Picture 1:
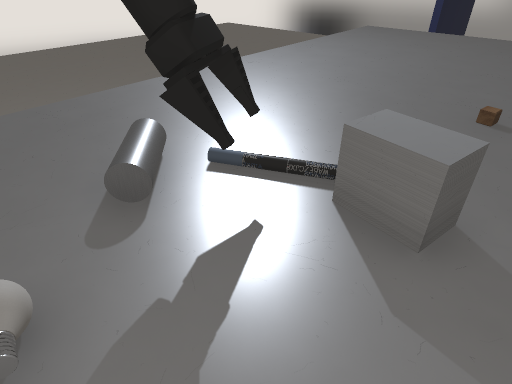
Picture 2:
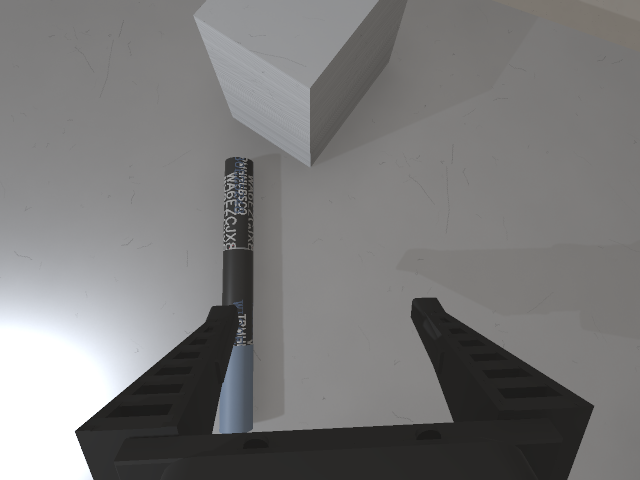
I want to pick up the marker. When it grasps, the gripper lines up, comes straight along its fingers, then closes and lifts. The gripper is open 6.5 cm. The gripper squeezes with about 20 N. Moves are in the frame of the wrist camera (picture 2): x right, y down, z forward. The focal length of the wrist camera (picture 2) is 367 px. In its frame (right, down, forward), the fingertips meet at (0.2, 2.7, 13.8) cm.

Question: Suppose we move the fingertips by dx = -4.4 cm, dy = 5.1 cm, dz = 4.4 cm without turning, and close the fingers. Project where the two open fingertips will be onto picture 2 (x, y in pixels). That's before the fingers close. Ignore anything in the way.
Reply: (169, 399) and (301, 393)

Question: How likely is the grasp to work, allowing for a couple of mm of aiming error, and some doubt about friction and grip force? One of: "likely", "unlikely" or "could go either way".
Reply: likely
